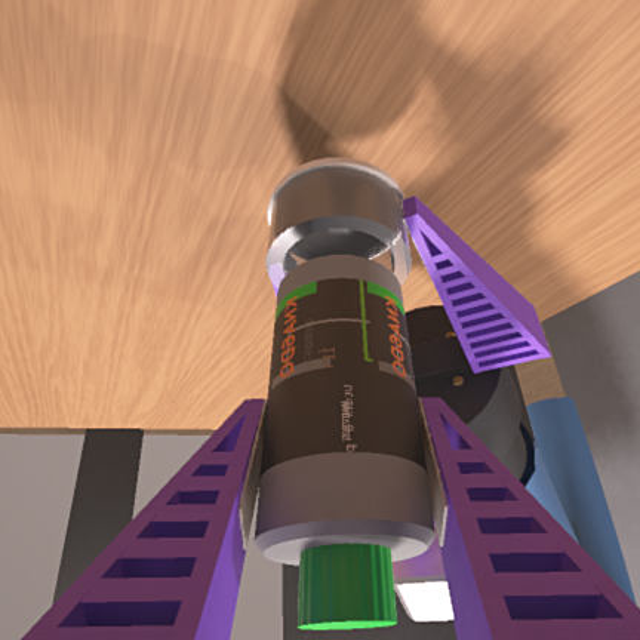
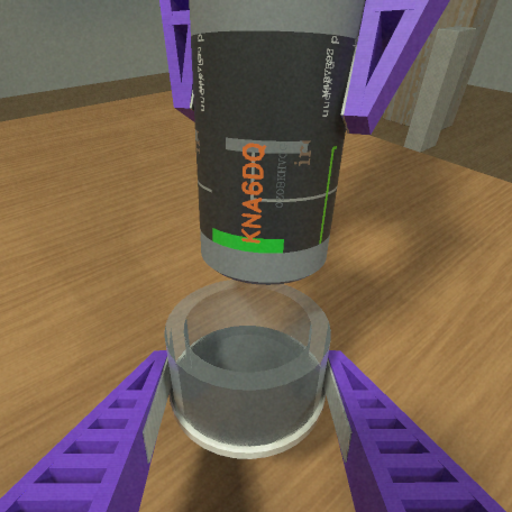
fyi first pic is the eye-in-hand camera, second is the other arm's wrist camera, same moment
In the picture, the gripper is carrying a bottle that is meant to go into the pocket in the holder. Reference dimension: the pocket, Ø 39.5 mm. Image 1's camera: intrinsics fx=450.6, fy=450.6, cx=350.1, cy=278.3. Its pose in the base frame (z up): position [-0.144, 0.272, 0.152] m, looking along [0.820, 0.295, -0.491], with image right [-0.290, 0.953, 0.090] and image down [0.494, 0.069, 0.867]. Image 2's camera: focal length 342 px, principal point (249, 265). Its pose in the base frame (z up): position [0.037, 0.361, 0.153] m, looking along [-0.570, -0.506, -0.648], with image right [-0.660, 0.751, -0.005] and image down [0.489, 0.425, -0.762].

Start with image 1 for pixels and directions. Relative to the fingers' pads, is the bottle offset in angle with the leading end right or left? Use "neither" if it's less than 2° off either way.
neither
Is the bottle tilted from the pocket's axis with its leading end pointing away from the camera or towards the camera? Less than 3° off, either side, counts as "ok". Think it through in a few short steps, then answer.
If it were straight, the bottle would be seen about 53° from end-on
It's seen about 51° from end-on
Its tail end leans 53 - 51 = 2° towards the camera, so its leading end points away from the camera
So: ok
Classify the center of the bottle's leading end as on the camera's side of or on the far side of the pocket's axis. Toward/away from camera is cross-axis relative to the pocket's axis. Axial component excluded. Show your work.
Image 1: leading end at (339, 292), pocket at (339, 268)
Image 2: leading end at (263, 255), pocket at (247, 322)
Let g be the gap along the axis, d the offset away from image 1's camera, and s the offset to the right in image 1
s ≈ 0.0 mm
In image 1 it looks 7.4 mm out along the axis: 0.77 g + 0.64 d = 7.4
In image 2 it looks 20.4 mm out along the axis: 0.76 g - 0.58 d - 0.28 s = 20.4
Solving: g = 18.6 mm, d = -10.8 mm
So: Camera's side
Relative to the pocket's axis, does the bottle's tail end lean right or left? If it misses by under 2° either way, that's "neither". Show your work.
Leading end at (339, 292)
50 mm back along its center line: (343, 457)
If it were straight, that would be at (343, 460)
The difference has a component of 0.2 px right
At about 4.22 px/mm, that's 0.2 / 4.22 = 0.0 mm
Its tail end leans asin(0.0 / 50) = 0° that way
So: neither
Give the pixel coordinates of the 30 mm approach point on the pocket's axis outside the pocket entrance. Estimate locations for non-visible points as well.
(340, 342)
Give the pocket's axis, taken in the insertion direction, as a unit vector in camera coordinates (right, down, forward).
[-0.03, -0.78, 0.62]
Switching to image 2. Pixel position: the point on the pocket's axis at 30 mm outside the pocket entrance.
(248, 235)
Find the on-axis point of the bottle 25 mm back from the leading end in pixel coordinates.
(267, 174)
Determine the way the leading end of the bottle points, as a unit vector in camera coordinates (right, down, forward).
[-0.03, 0.88, 0.48]
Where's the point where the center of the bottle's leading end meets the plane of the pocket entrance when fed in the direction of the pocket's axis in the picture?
(261, 304)
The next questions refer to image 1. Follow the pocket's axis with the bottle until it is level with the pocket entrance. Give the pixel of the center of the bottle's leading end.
(338, 248)
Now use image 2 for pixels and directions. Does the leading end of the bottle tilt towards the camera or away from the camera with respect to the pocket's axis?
Towards
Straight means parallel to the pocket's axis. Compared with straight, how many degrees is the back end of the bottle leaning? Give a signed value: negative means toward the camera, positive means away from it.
+2°
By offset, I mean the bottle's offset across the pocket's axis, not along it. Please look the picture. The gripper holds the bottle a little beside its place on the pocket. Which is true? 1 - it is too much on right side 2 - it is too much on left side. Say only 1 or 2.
1
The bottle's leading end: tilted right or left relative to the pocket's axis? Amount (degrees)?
1° left
